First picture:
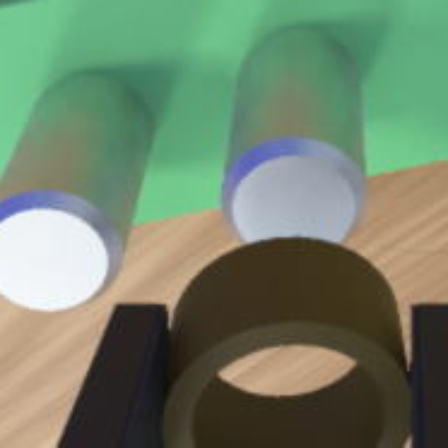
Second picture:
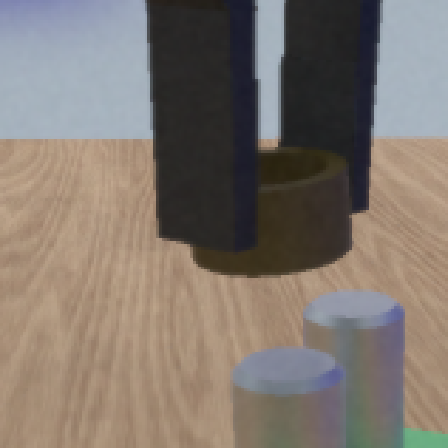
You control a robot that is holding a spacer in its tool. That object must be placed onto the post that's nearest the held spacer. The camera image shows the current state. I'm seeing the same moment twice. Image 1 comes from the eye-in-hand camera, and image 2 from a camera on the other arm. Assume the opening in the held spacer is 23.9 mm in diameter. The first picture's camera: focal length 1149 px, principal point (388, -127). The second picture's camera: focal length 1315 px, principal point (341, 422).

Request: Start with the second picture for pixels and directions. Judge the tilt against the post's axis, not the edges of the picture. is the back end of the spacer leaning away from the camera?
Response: no
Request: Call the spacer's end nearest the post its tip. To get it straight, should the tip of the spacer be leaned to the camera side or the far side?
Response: Lean it 2° to the camera side.
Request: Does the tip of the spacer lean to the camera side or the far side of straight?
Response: It leans to the far side, by 2°.
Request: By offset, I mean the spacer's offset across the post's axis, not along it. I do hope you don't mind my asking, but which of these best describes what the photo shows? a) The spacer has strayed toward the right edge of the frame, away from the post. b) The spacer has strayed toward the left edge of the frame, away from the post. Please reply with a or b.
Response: b
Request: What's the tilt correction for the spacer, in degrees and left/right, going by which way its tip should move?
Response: 3° left
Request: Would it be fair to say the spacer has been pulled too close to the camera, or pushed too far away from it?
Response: pushed
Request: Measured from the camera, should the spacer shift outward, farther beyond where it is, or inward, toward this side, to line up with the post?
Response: Inward
